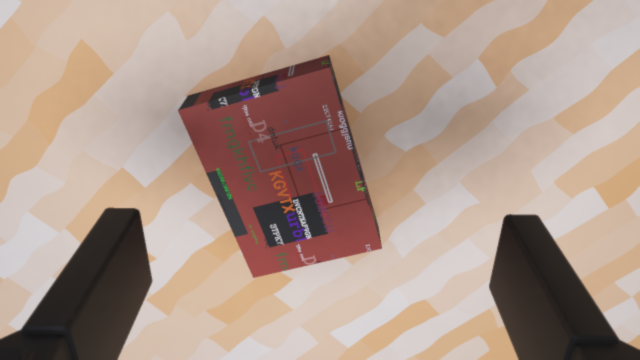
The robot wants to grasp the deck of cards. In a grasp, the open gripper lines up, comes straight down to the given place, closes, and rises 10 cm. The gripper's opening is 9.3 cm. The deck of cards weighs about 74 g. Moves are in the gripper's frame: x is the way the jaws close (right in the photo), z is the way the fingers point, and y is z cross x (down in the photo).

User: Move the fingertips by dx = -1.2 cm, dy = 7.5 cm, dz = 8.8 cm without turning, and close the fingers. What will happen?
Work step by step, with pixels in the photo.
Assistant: Open fingertips: (199, 265) and (390, 268)
Their height above the table: 0.8 cm
Way in: clear.
The fingers overlap it by 1.0 cm from their tips.
They meet a corner or a slope.
That's too steep for friction to hold.
Answer: It slips out as the fingers close.

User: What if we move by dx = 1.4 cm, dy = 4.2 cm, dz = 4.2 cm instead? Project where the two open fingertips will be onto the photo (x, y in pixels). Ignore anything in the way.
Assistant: (233, 270) and (480, 274)

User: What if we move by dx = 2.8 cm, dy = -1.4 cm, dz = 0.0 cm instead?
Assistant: (247, 204) and (613, 210)
